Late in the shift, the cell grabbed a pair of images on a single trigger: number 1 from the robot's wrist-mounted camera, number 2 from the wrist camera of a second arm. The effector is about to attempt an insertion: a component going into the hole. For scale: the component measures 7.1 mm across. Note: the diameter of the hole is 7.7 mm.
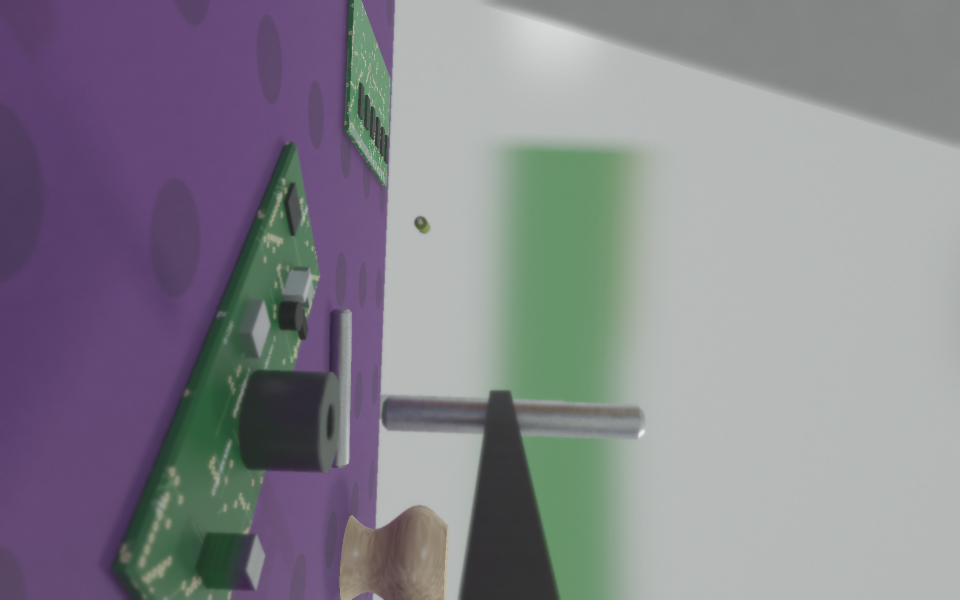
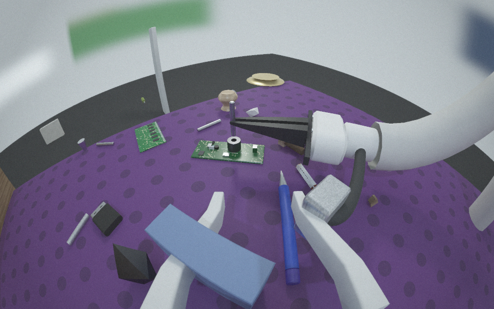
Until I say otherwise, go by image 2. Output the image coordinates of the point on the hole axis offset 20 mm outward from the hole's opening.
[233, 128]

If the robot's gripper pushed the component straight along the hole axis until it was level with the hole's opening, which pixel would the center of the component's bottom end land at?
[233, 142]

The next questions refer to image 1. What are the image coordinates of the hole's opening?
[330, 421]

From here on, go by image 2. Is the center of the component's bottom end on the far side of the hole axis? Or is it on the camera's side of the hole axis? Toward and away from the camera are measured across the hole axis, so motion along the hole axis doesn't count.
camera's side

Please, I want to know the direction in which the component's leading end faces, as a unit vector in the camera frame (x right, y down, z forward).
[0.00, 0.77, 0.63]

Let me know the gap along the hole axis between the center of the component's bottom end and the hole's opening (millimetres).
11.6 mm

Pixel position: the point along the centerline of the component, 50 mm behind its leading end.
[232, 103]

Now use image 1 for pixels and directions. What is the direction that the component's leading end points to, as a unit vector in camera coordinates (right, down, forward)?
[-1.00, -0.03, 0.00]

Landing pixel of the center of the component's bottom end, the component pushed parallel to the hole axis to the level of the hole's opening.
[326, 411]

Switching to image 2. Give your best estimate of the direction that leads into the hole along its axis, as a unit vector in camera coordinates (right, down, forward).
[0.00, 0.77, 0.63]

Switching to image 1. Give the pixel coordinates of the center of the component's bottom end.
[383, 413]

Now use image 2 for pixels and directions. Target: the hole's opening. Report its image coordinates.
[233, 140]

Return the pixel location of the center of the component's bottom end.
[233, 135]
